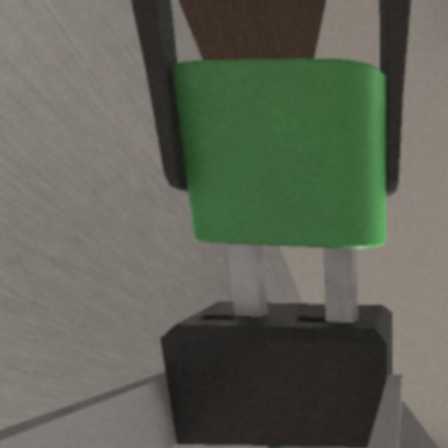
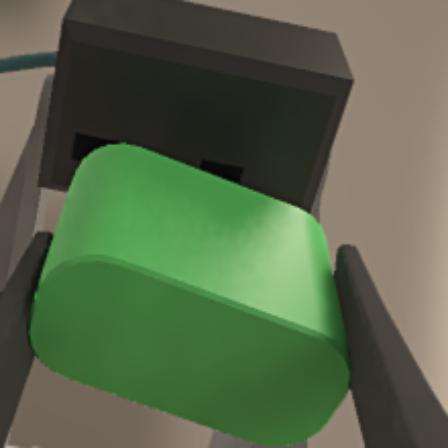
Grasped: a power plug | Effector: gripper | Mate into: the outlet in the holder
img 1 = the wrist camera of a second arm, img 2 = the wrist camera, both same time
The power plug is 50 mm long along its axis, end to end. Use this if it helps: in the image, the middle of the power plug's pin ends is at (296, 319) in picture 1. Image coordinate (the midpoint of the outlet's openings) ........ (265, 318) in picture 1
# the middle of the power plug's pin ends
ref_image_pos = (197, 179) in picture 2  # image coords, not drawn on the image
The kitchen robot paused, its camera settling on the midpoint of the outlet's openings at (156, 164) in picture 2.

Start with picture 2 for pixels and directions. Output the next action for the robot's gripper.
Roll the power plug 10° counterclockwise, as seen from its tail end. Shift the power plug 7 mm left and 2 mm towards the camera. Then guide it straight in.
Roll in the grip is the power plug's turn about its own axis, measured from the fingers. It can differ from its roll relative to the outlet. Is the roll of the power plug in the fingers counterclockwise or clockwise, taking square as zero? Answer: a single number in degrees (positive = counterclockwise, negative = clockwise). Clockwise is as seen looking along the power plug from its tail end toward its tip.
-21
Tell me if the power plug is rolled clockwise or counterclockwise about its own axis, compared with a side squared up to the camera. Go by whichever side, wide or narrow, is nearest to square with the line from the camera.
clockwise
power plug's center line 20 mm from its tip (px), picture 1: (290, 228)
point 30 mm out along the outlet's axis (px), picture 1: (253, 179)
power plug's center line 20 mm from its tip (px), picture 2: (194, 237)
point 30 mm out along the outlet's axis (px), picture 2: (143, 256)
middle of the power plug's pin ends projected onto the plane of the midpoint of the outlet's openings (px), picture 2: (197, 178)
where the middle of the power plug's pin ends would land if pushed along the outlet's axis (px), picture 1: (296, 320)
